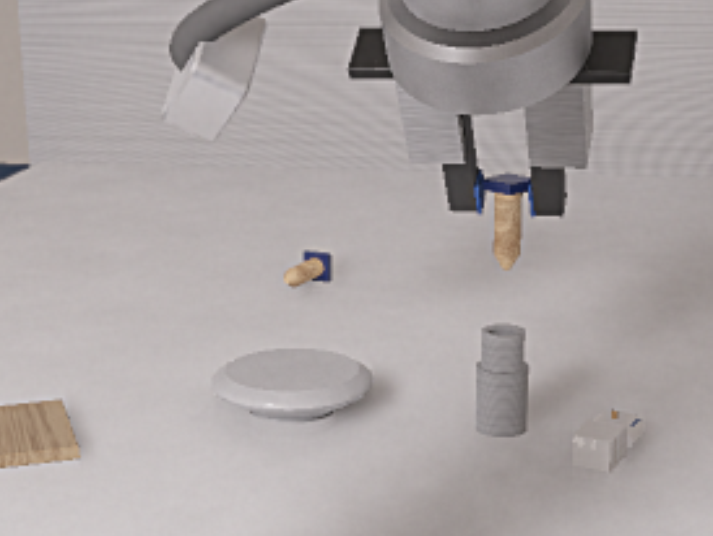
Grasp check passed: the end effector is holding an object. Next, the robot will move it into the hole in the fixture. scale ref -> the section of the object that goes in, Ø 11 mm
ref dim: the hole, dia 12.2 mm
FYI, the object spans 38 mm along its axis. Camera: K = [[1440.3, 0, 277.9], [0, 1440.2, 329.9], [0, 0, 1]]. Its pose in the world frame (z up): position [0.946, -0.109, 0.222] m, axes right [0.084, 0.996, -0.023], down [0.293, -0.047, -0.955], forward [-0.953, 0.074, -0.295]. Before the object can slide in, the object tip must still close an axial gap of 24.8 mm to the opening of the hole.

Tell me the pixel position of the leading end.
(506, 269)
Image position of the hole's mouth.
(503, 330)
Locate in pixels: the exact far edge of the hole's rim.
(503, 325)
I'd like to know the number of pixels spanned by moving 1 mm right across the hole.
2.4
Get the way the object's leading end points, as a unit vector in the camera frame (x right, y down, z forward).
[0.02, 0.95, 0.30]
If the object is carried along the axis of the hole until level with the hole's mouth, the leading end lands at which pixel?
(505, 326)
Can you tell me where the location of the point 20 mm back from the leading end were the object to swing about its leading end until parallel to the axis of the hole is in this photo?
(507, 221)
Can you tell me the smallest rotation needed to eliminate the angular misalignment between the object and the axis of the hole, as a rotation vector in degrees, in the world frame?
[0, 0, 0]
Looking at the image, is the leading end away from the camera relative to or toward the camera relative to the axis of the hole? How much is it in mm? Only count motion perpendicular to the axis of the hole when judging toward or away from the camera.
Can't tell exactly from this view: somewhere between 1 mm toward and 14 mm away. I'd look again from closer, or from another side.
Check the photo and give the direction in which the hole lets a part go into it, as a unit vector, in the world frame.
[0.00, 0.00, -1.00]
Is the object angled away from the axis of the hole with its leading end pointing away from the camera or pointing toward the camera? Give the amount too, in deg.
0 deg
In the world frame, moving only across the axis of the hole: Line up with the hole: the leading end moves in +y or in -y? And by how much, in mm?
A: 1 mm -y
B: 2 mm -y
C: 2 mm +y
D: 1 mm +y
B
